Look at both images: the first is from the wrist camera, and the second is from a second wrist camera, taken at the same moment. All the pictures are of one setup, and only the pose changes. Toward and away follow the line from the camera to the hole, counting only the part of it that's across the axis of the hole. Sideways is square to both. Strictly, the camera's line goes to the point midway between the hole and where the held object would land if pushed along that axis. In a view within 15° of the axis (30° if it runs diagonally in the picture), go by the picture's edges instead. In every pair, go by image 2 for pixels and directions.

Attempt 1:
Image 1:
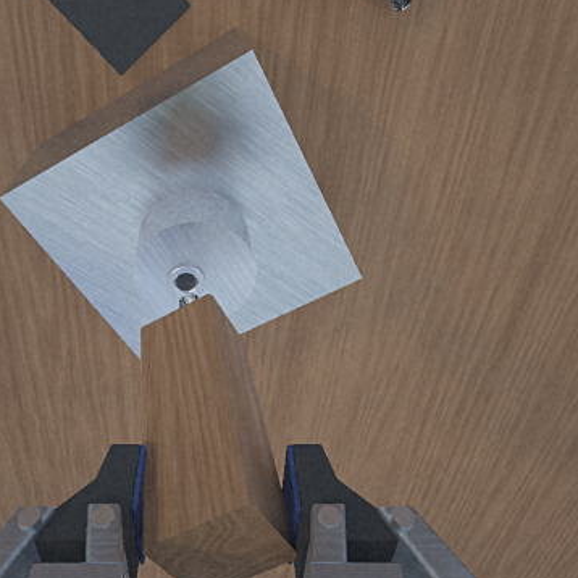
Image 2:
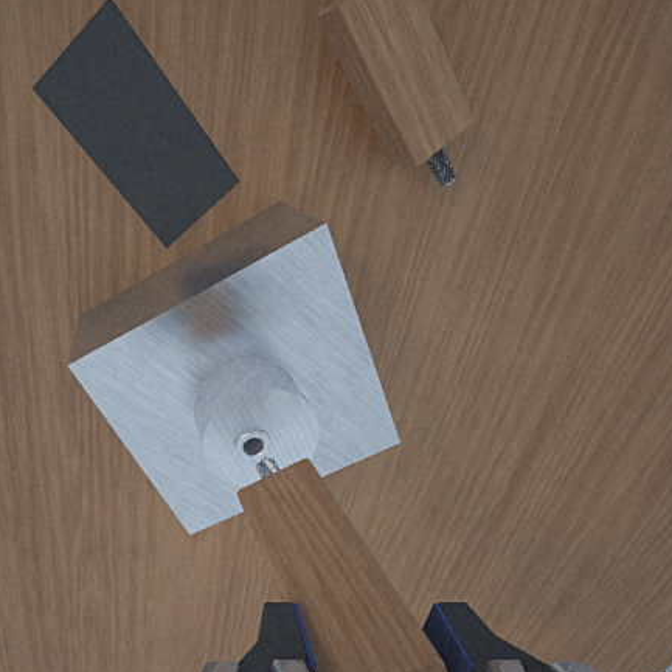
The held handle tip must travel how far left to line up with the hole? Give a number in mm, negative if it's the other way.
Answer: 1.7
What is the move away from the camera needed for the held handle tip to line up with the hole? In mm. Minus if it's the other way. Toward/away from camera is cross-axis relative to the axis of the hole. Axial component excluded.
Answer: 1.3
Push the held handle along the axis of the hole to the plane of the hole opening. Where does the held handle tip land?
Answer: (256,443)

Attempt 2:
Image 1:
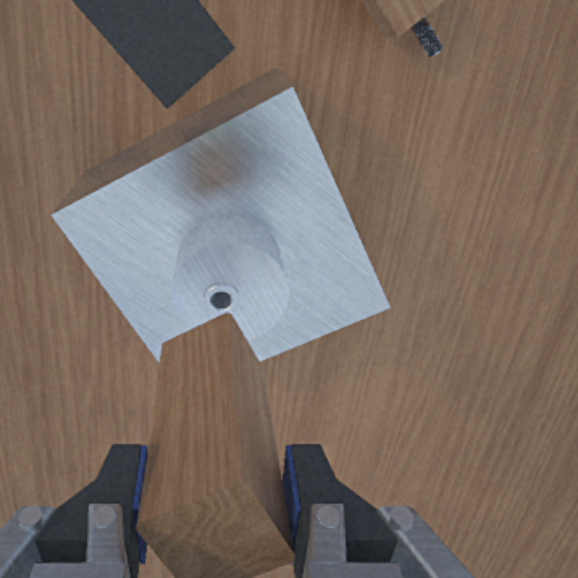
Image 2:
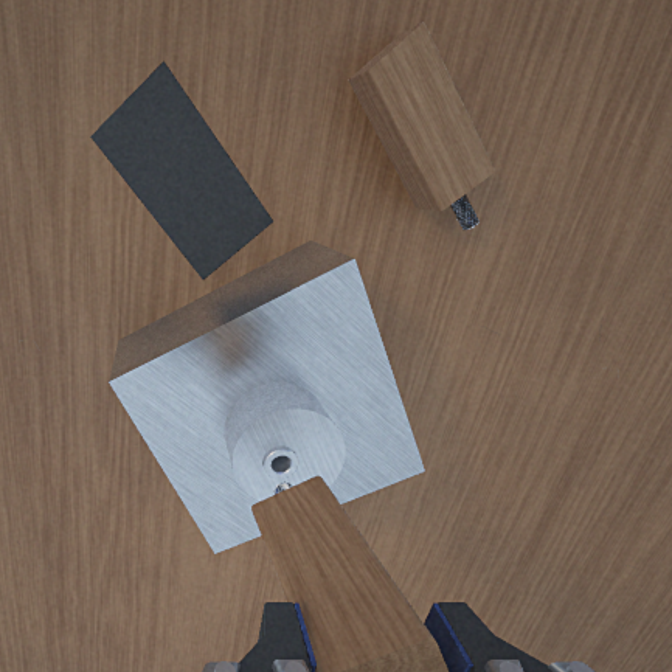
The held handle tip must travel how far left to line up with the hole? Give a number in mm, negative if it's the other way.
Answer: -3.2
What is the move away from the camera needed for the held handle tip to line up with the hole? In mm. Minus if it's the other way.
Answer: 1.7
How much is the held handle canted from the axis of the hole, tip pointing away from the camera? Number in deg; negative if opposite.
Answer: 5
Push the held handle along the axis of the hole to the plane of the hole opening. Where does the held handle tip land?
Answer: (273,464)

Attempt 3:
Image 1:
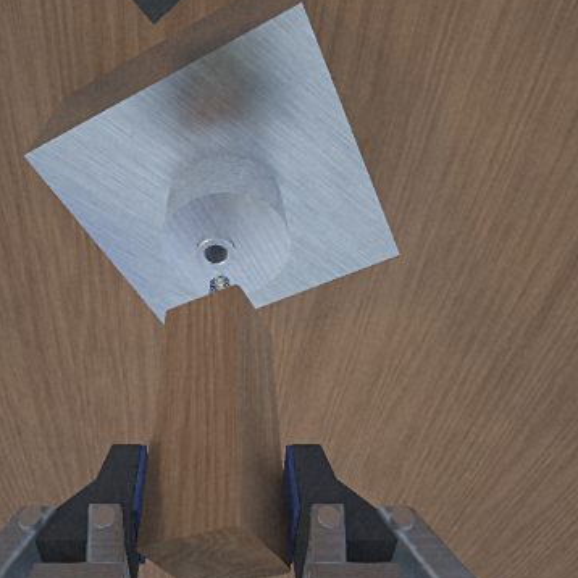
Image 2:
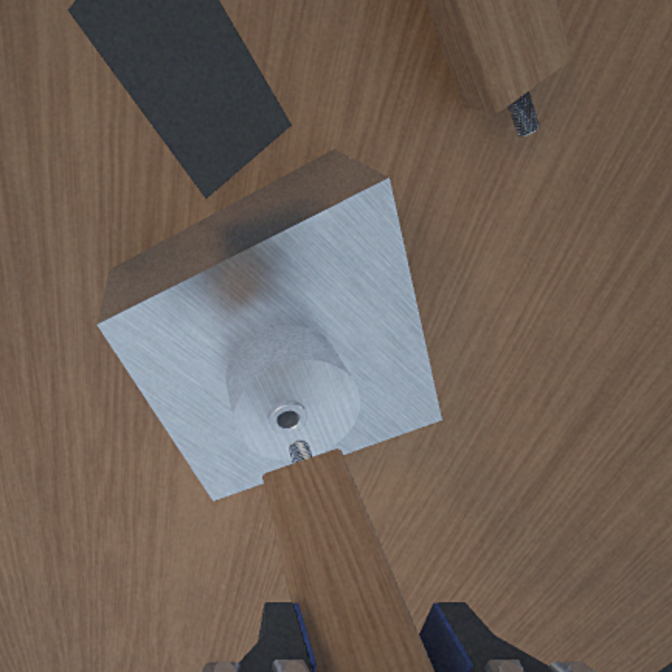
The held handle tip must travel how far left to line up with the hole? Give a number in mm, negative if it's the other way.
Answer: 0.2
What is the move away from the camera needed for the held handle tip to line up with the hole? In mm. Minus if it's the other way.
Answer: -3.6
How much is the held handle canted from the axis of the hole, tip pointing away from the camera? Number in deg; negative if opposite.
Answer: 0
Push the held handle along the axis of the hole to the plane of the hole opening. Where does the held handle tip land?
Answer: (291,426)

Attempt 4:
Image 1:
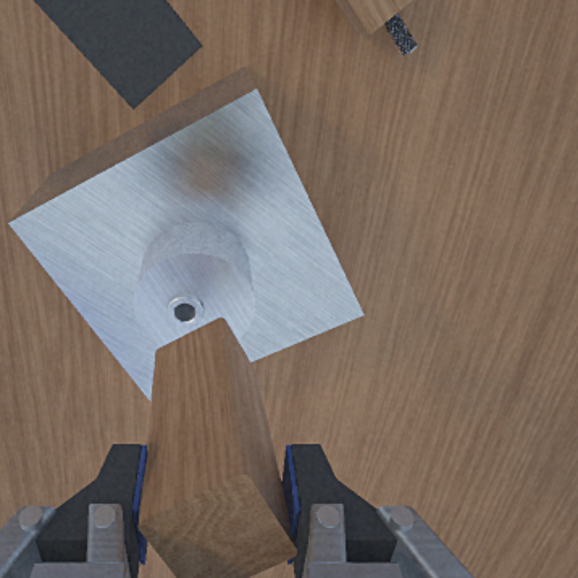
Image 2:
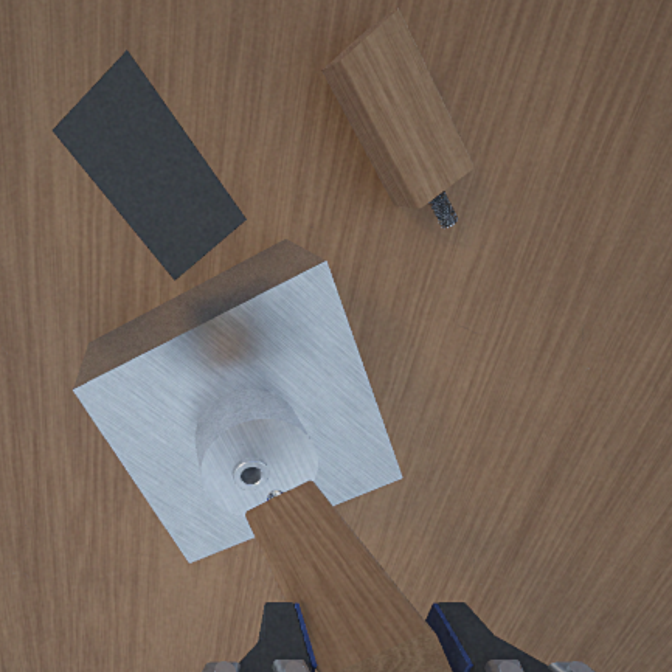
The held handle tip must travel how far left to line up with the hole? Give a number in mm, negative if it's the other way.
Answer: 6.4
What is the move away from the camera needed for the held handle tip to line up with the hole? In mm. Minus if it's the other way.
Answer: -5.9
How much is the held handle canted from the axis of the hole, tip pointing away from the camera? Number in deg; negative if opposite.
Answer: 8
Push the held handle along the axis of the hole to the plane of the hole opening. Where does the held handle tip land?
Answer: (269,482)
